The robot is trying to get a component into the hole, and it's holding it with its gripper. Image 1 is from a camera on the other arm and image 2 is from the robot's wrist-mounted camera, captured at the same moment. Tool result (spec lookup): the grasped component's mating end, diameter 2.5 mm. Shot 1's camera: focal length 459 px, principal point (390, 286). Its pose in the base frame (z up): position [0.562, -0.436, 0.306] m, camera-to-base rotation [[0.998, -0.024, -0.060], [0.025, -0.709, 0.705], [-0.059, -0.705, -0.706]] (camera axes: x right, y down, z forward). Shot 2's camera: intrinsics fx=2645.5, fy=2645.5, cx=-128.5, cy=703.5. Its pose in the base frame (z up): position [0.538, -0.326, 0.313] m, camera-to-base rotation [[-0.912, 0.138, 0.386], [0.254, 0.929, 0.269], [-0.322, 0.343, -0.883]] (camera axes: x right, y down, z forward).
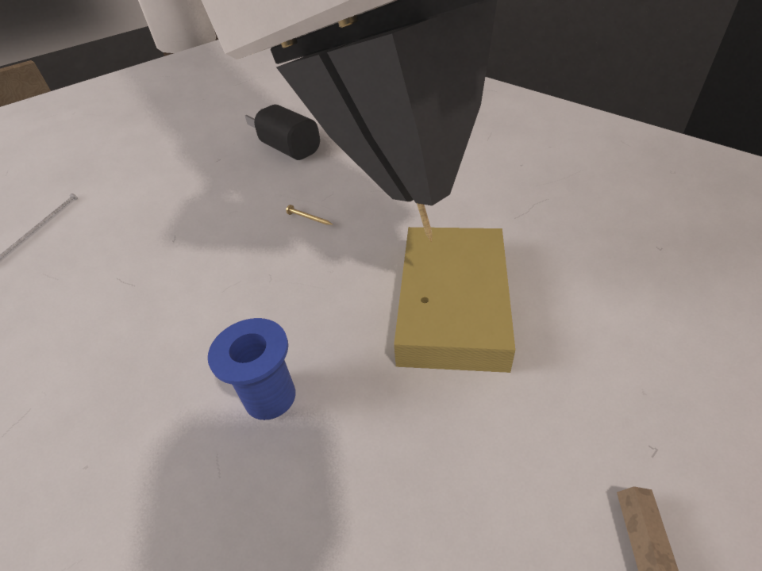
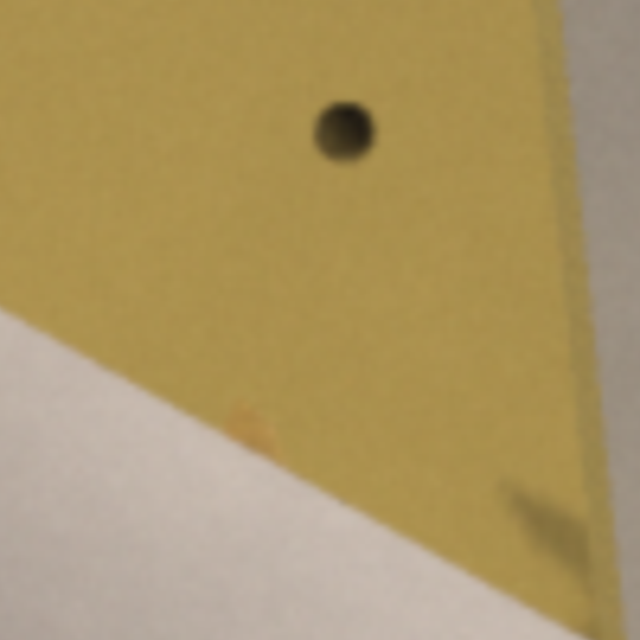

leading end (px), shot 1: (431, 241)
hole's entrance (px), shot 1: (424, 300)
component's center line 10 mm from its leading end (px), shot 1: (424, 218)
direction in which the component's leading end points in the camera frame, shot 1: [0.29, 0.82, 0.50]
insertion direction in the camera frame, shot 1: [0.06, 0.71, 0.71]
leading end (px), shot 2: (240, 404)
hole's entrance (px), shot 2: (344, 133)
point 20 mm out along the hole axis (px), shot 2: (273, 199)
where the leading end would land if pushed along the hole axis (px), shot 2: (324, 300)
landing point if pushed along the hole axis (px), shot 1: (431, 284)
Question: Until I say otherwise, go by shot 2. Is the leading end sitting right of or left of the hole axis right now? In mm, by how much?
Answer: left, 0.5 mm
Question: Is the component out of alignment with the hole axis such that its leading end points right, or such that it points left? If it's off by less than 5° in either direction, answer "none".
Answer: left
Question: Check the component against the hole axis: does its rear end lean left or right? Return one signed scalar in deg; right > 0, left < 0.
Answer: 17
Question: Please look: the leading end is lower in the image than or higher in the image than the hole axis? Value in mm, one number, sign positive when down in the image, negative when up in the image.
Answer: 8.9
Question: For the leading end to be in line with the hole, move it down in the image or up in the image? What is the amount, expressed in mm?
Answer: up, 8.9 mm
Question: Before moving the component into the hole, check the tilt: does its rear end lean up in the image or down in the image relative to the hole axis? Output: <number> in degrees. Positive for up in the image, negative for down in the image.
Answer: -9
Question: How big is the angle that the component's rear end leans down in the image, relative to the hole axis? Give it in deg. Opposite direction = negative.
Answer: 9
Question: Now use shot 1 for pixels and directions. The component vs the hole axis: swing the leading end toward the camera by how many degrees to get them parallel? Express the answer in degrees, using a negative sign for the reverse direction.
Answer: -13
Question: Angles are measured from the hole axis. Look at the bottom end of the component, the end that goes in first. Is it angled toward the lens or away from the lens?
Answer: toward
